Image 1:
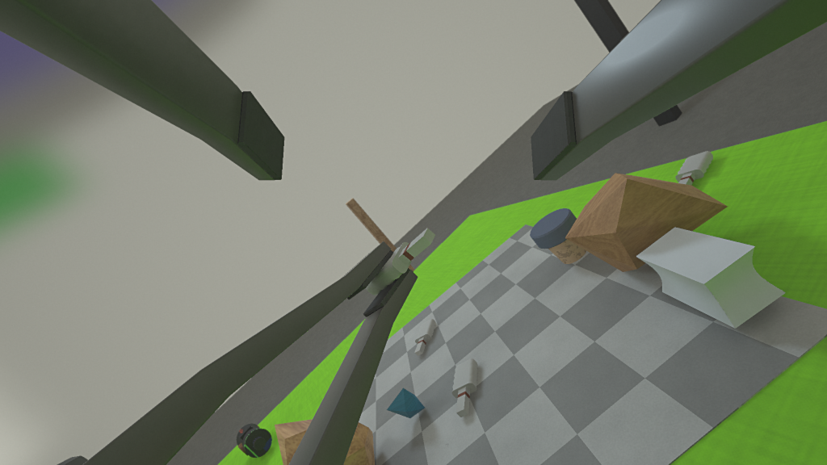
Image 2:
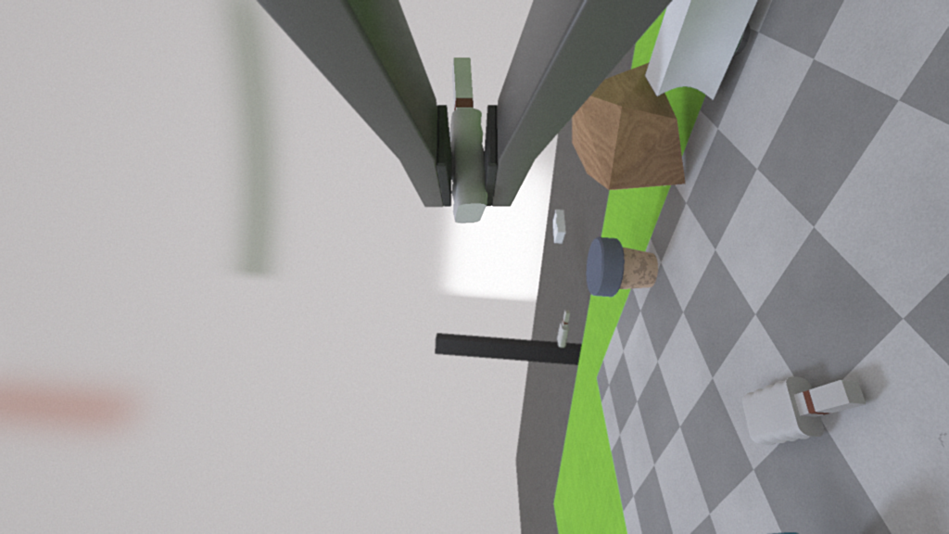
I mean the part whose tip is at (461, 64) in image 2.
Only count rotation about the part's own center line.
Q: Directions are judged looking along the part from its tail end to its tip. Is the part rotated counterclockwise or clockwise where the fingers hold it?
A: Clockwise
